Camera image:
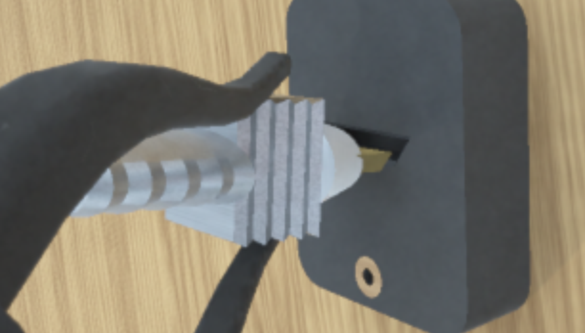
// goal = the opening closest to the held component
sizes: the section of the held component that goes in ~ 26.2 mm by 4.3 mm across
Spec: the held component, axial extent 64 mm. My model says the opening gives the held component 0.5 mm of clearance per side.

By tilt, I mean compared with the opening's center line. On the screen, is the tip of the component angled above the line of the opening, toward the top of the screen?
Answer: No
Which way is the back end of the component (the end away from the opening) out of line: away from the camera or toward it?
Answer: Toward it
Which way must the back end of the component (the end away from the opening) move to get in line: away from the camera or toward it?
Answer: Away from the camera
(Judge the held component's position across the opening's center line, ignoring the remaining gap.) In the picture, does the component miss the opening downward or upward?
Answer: It misses downward in the picture.
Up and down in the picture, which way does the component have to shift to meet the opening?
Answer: Up
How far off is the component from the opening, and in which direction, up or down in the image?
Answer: 2.2 mm down
